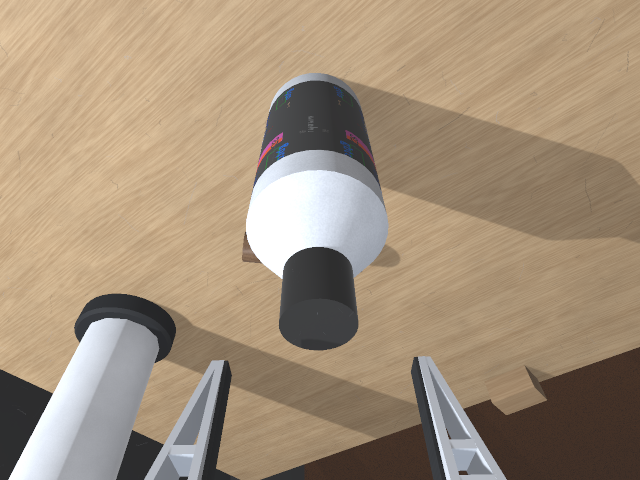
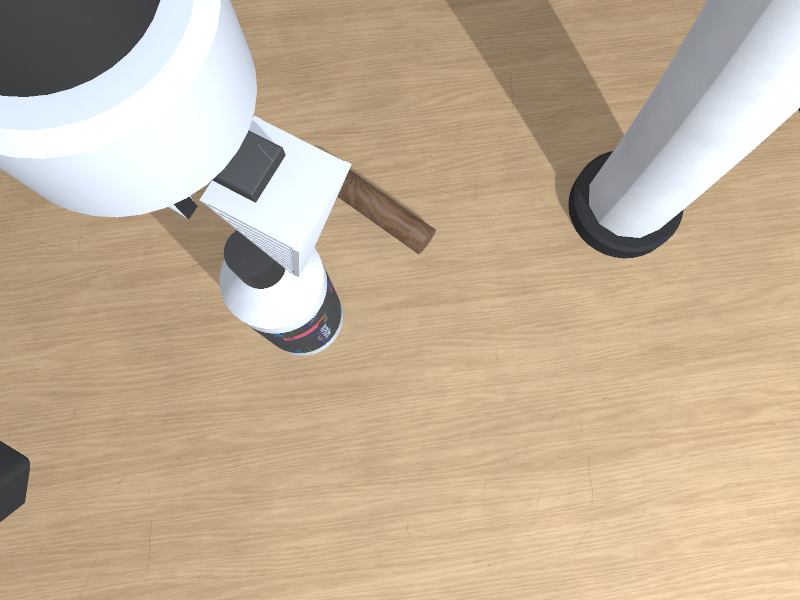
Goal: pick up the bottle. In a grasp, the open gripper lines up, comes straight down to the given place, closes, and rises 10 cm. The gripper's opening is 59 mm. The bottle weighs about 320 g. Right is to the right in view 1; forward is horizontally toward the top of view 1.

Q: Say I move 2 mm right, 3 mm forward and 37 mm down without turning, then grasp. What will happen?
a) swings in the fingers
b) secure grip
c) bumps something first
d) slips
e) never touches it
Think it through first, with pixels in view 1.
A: Open fingertips: (250, 280) and (401, 278)
Their height above the table: 156 mm
Way in: clear.
The fingers overlap it by 22 mm from their tips.
Width at the pads: 27 mm
Once gripped, the pads press on it head-on.
Weight: about 320 g
Center of mass: (316, 174), 2 mm horizontally from the middle of where it's gripped
The pads can hold that.
Answer: b
